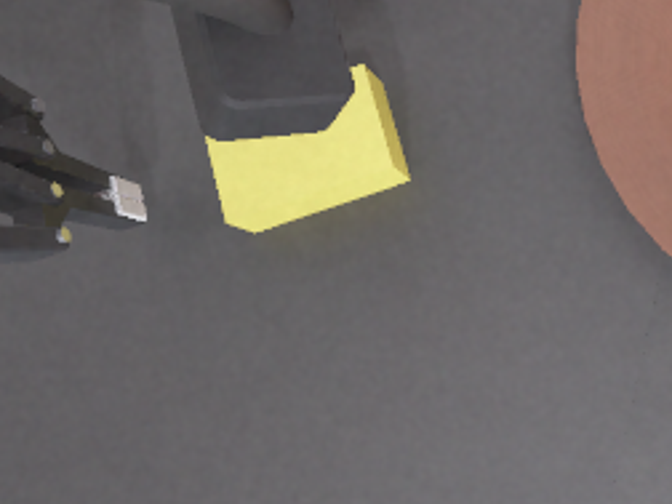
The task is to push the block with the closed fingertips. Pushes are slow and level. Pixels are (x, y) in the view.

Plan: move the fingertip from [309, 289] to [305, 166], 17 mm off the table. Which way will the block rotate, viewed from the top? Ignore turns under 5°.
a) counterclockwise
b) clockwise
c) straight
c
